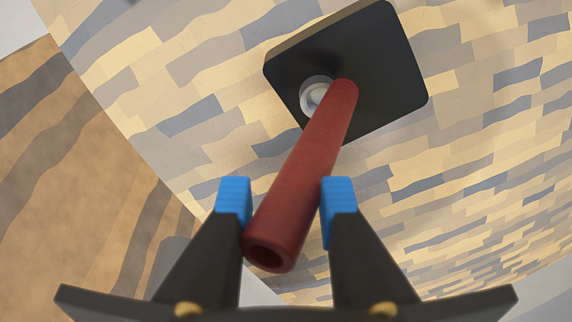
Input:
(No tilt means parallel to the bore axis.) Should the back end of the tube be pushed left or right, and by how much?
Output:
Right, 19°
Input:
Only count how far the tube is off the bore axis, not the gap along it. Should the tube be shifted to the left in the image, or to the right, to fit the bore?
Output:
It should be shifted to the left.
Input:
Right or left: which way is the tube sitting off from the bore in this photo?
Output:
right
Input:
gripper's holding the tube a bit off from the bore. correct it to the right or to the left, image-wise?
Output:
to the left
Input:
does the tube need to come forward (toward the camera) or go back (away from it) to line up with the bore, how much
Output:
back, 7 mm
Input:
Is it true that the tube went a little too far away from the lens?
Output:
No
